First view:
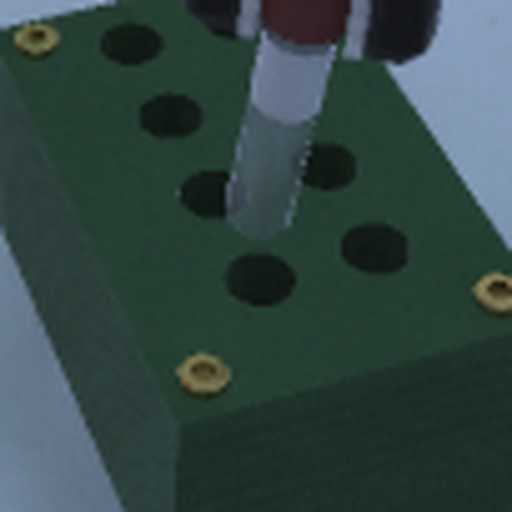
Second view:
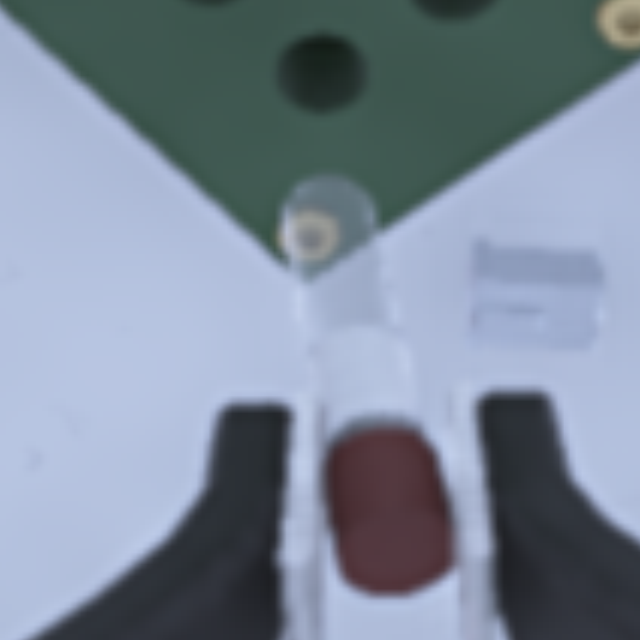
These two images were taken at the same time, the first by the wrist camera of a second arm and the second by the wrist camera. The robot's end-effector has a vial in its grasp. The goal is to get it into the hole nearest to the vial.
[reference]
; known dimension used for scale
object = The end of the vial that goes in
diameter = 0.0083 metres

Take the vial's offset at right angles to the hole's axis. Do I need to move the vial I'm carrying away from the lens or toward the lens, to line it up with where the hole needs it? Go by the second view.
I need to move it toward the lens.

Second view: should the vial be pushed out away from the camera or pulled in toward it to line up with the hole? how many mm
pulled in toward the camera, 4.5 mm

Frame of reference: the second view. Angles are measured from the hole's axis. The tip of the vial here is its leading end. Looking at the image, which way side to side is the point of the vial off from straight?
Left

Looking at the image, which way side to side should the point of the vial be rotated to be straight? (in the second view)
Right

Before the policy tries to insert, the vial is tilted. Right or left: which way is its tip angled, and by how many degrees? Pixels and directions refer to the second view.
Left, 7 degrees
